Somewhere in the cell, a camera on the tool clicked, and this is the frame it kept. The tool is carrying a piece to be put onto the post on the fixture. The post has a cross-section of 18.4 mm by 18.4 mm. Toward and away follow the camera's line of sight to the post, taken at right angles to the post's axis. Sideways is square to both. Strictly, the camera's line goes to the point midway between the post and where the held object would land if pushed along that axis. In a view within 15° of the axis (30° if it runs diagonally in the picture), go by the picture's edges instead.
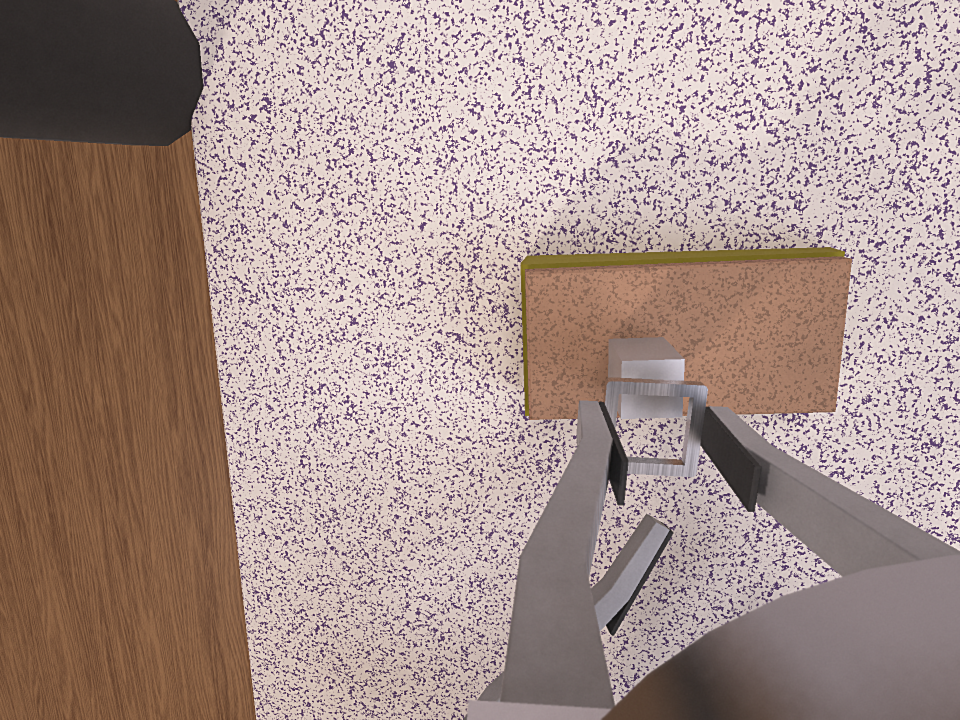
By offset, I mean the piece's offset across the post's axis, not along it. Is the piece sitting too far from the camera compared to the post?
Yes
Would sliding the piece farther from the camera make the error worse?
Yes
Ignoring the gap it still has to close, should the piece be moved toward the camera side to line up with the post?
Yes
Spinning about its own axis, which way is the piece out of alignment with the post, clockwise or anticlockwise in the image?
It's out clockwise.
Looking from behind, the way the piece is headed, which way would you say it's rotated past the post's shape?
Clockwise.
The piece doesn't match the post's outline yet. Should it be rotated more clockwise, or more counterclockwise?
It should be rotated more counterclockwise.
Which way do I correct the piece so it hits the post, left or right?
right
